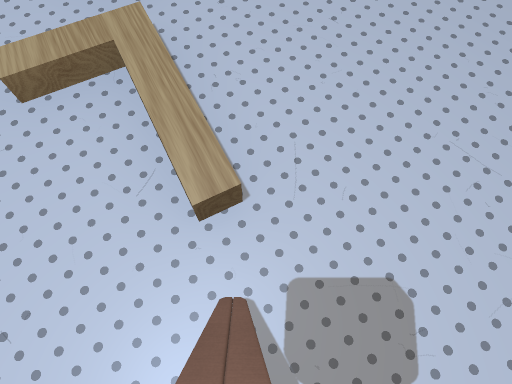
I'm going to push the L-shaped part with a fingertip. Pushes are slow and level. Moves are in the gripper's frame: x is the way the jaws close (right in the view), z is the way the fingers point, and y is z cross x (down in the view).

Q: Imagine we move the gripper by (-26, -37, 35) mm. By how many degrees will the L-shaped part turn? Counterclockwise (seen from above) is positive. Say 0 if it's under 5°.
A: 0

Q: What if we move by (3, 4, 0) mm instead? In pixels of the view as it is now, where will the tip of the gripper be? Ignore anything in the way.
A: (241, 307)
